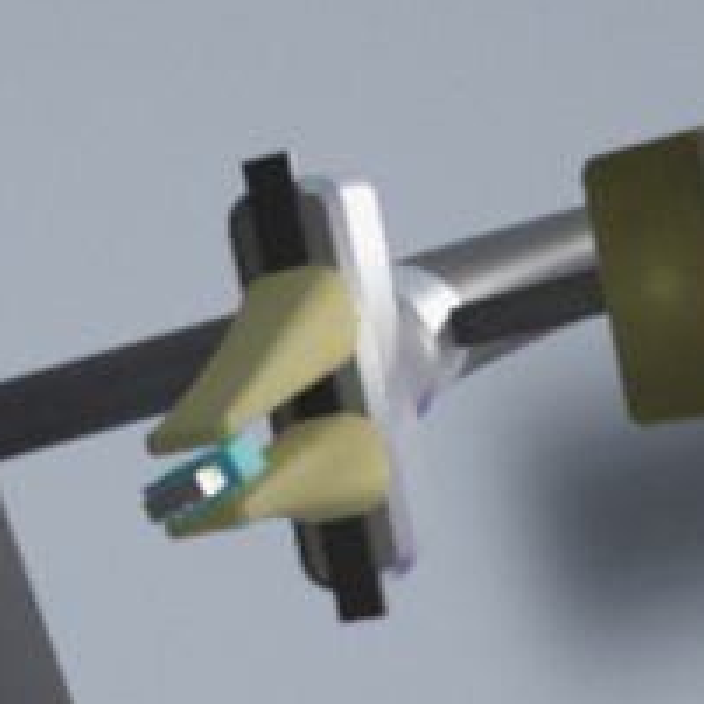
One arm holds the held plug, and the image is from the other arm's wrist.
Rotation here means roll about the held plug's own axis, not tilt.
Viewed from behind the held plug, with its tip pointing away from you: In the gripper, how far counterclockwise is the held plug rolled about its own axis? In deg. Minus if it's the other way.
-15
